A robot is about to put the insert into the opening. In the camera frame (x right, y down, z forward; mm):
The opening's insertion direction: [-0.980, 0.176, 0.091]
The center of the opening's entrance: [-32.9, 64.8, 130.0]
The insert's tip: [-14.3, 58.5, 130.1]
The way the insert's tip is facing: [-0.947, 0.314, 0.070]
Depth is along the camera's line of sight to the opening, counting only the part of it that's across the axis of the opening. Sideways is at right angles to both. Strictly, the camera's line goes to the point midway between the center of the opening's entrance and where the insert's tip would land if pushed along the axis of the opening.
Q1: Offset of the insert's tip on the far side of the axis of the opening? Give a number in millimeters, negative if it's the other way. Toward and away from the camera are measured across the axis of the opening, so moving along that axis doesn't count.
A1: 0.6

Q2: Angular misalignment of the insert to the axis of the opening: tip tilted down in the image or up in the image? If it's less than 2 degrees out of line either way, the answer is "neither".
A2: Down

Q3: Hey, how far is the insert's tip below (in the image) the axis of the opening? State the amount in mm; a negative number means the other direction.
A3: -3.4
